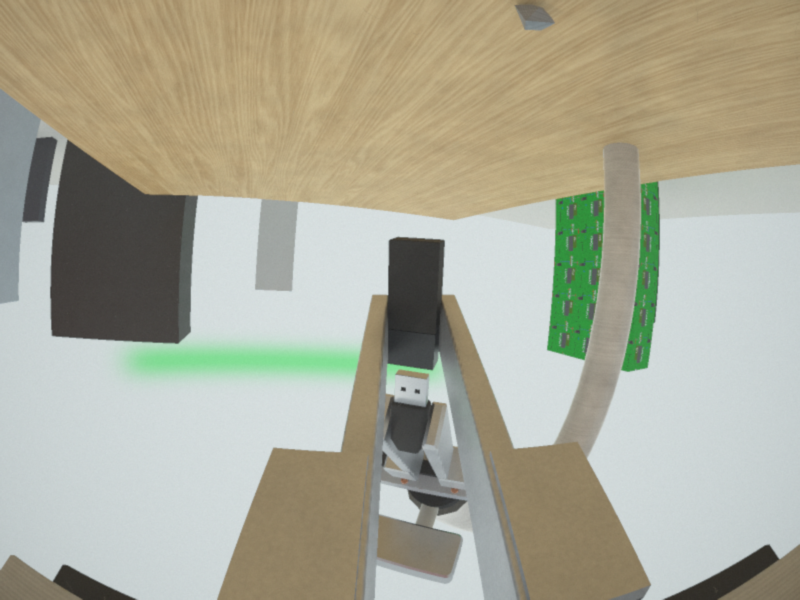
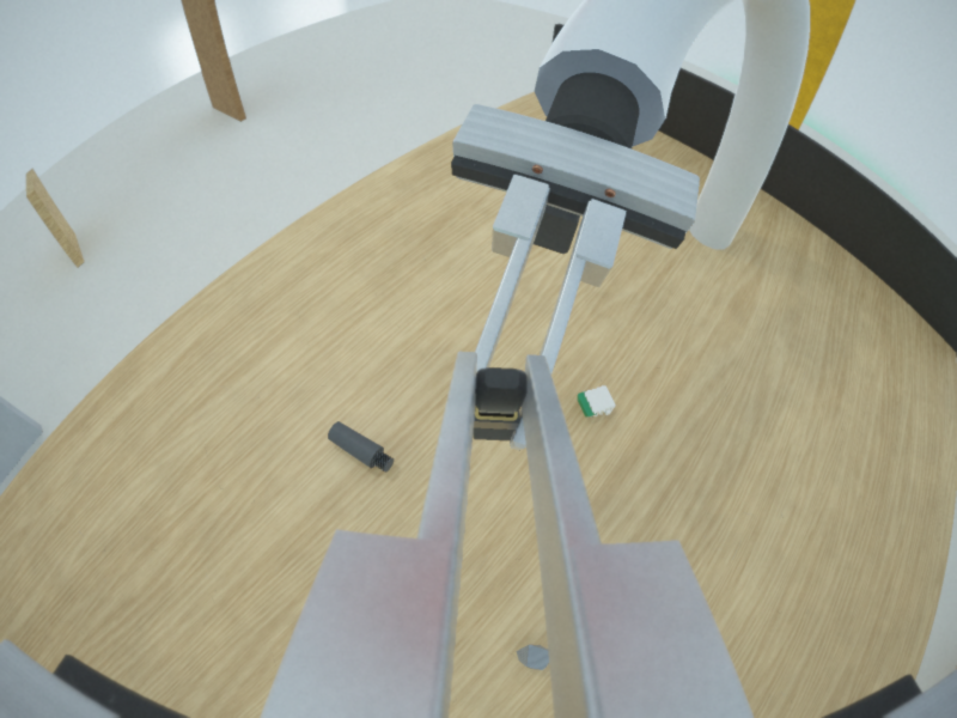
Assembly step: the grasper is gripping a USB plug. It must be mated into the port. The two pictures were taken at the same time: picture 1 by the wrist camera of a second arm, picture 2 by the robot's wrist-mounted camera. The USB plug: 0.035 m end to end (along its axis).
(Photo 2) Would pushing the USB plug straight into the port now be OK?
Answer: Yes. It's lined up and straight, so push it straight in.

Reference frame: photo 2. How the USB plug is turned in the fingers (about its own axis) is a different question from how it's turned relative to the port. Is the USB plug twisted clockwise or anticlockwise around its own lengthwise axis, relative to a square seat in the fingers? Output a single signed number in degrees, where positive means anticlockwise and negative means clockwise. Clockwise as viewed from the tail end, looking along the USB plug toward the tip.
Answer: 0
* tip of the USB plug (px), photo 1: (412, 373)
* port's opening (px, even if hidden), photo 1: (412, 361)
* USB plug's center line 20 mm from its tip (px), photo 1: (410, 419)
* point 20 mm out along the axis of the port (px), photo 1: (410, 408)
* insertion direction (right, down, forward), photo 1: [0.02, -0.96, -0.27]
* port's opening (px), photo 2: (496, 409)
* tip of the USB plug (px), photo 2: (497, 406)
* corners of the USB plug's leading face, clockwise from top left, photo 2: (479, 399), (514, 401), (514, 413), (479, 412)
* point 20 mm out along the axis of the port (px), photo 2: (499, 395)
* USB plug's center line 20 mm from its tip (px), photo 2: (499, 391)
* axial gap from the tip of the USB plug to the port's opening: 5 mm
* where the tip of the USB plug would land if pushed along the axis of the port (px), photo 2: (496, 409)
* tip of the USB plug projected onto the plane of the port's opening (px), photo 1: (412, 361)

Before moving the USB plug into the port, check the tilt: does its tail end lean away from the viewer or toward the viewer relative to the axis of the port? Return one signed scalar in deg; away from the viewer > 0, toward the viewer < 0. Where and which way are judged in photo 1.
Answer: 0
